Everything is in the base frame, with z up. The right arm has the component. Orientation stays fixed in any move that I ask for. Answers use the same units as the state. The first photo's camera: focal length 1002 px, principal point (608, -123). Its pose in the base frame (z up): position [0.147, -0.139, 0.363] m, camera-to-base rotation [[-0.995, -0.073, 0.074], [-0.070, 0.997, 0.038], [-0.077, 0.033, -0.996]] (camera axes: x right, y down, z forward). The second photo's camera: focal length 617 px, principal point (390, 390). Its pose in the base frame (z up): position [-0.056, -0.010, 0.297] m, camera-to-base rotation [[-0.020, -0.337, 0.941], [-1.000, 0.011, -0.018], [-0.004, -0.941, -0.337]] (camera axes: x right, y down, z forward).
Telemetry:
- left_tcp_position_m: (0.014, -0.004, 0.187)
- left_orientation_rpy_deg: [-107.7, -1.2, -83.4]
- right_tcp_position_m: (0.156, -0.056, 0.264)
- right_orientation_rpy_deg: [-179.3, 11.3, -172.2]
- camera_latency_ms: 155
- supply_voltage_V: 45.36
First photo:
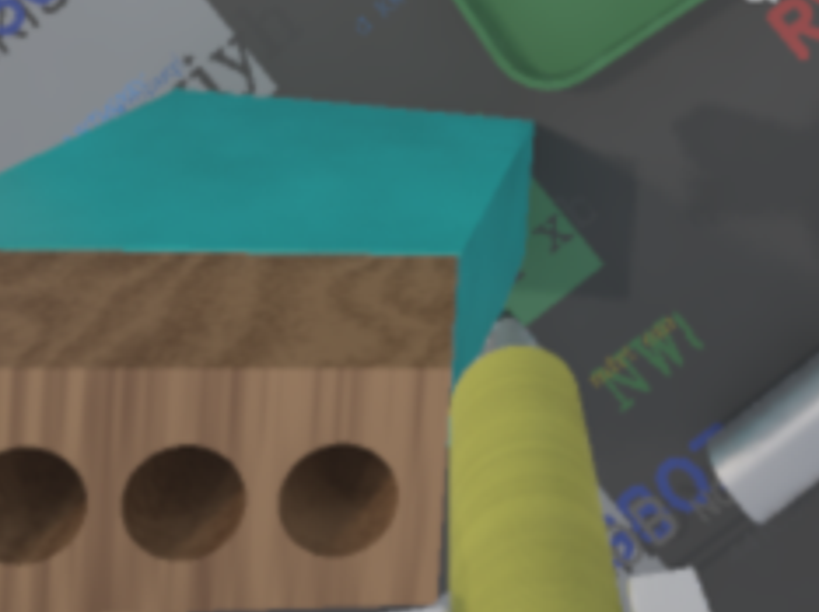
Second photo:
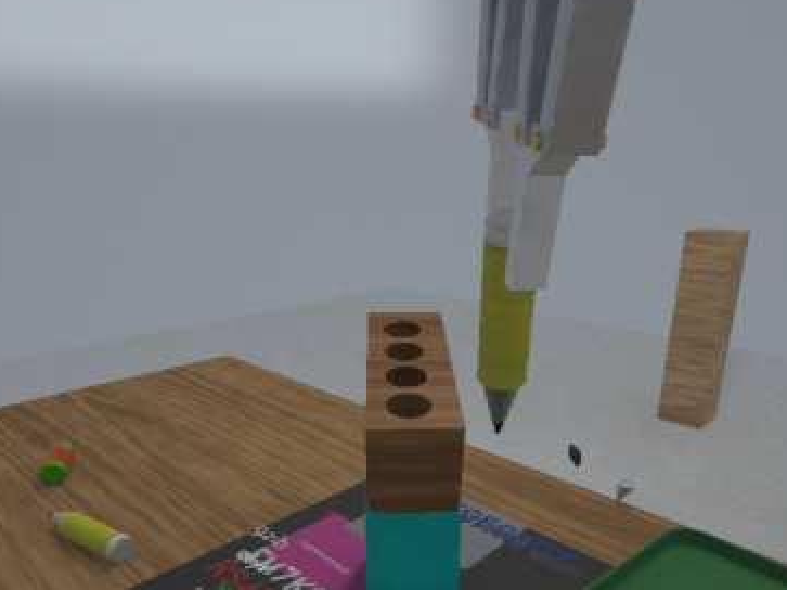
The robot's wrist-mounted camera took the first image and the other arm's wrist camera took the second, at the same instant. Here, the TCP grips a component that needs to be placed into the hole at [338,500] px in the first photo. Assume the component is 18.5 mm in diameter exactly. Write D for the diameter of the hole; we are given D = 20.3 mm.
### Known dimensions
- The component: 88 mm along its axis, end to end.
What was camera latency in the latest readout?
155 ms
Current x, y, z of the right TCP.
(0.156, -0.056, 0.264)
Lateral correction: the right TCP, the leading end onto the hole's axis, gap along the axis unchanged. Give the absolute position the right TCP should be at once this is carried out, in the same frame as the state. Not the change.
(0.182, -0.021, 0.269)
